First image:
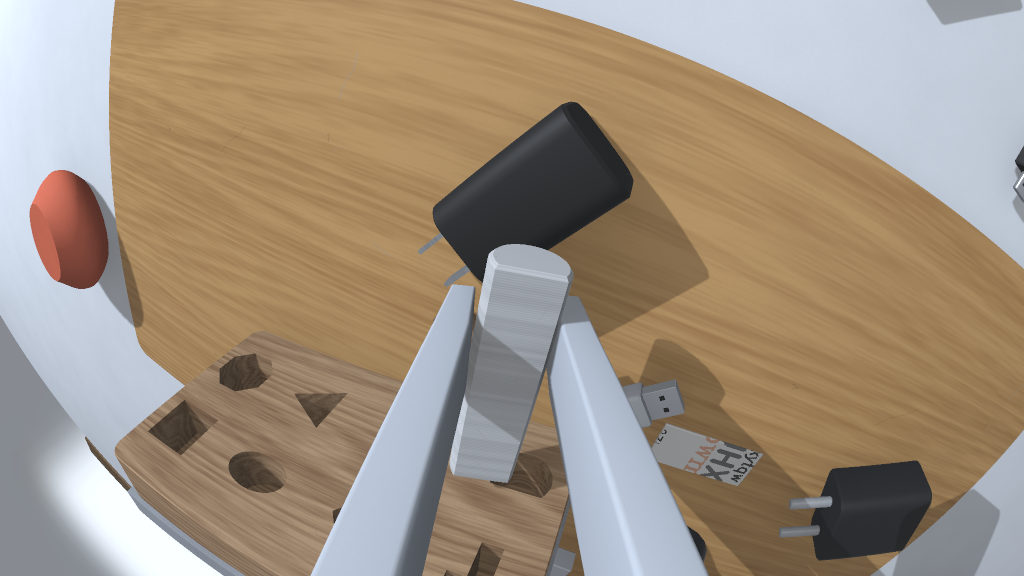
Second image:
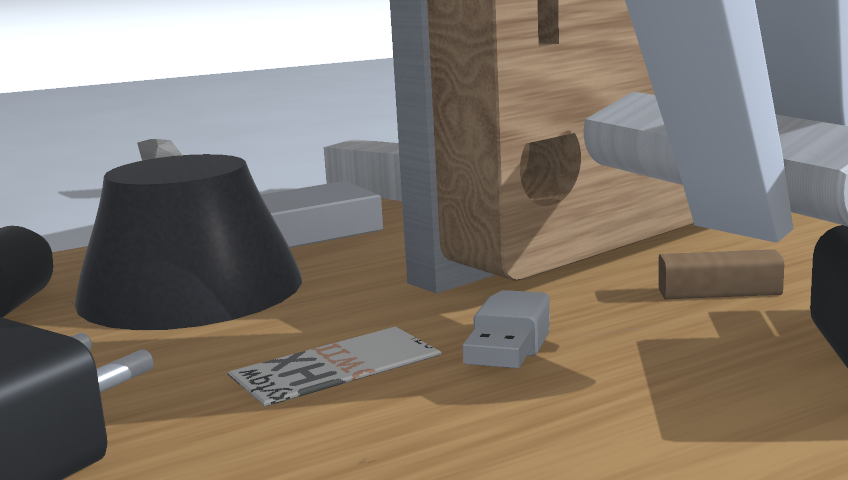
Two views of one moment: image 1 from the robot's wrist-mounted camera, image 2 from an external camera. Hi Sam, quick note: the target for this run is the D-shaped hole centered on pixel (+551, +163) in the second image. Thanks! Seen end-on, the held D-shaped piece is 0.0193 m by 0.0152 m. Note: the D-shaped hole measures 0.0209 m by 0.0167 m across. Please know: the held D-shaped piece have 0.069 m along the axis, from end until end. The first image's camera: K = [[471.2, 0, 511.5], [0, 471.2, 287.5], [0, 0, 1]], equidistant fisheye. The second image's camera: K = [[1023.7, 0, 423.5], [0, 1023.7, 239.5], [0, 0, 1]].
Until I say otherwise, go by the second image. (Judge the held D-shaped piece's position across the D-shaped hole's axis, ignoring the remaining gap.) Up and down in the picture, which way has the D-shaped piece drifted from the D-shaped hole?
Up
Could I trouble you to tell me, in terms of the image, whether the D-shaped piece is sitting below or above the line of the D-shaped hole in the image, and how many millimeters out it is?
Above, 11 mm
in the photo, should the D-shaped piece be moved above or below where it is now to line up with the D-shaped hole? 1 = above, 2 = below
2
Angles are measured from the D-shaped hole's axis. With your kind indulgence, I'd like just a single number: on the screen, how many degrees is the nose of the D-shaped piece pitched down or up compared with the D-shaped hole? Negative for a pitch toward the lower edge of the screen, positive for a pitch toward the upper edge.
+3°
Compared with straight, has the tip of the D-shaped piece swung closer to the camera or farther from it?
farther
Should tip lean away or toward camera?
toward
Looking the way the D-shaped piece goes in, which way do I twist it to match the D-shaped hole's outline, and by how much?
Clockwise, 17°
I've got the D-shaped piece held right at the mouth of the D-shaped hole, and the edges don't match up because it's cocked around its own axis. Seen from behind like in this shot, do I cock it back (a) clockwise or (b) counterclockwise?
a
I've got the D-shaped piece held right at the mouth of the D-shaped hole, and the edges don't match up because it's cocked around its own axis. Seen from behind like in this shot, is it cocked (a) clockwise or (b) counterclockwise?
b
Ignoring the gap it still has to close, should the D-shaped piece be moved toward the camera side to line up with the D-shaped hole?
Yes
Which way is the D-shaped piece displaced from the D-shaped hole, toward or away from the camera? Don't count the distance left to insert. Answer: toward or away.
away
